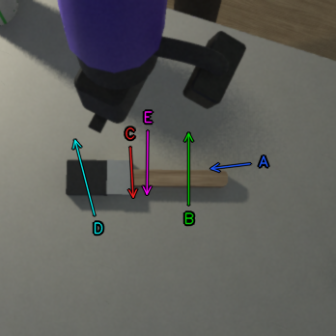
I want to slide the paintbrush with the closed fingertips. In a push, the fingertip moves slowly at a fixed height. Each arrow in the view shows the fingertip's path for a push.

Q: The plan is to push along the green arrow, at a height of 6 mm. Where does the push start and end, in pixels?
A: From (188, 204) to (188, 133)

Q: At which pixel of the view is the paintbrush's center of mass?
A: (133, 178)

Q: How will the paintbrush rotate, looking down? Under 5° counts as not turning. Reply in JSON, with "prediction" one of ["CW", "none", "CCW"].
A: {"prediction": "CCW"}
